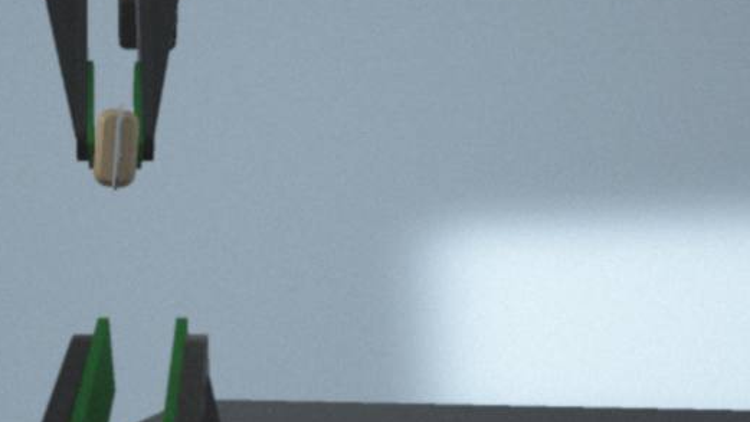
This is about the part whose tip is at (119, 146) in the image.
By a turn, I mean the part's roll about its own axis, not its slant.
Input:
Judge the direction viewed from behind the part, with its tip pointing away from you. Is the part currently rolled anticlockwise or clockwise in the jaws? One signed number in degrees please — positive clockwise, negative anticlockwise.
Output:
-5
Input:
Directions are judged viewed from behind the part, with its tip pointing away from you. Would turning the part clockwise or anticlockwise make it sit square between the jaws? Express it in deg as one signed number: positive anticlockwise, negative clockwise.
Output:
-5
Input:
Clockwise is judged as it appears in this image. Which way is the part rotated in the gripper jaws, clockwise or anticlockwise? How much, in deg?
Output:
Clockwise, 5 degrees
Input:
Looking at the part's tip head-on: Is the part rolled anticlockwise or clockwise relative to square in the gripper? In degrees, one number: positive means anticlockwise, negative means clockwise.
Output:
-5
